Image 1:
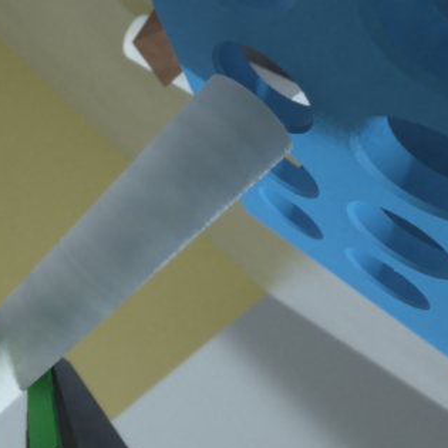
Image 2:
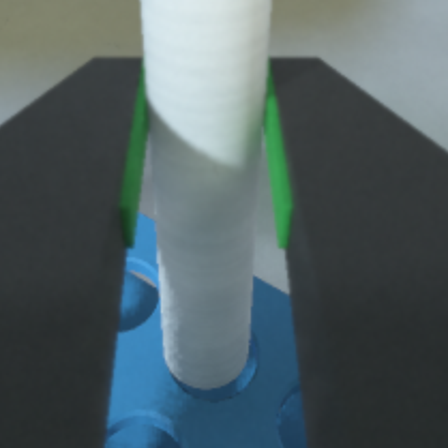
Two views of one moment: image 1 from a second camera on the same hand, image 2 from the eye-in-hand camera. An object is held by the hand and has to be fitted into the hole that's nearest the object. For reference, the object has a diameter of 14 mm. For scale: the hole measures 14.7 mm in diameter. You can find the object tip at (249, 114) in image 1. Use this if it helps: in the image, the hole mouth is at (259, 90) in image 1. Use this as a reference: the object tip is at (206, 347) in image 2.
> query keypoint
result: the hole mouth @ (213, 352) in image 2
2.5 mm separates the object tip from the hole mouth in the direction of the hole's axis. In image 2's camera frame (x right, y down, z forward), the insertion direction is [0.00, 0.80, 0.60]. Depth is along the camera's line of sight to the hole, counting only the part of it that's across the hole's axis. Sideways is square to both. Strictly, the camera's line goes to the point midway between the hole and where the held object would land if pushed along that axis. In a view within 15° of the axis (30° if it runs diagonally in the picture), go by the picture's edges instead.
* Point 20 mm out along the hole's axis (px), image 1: (140, 214)
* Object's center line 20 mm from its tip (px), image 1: (131, 231)
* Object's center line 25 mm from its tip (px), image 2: (206, 244)
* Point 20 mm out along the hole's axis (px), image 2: (214, 282)
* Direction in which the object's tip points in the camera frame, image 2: [0.00, 0.83, 0.55]
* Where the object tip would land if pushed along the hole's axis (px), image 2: (206, 355)
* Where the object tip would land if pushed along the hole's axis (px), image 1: (266, 97)
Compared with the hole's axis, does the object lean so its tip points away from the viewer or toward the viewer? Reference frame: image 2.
Toward
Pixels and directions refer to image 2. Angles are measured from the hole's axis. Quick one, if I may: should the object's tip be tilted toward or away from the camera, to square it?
Away
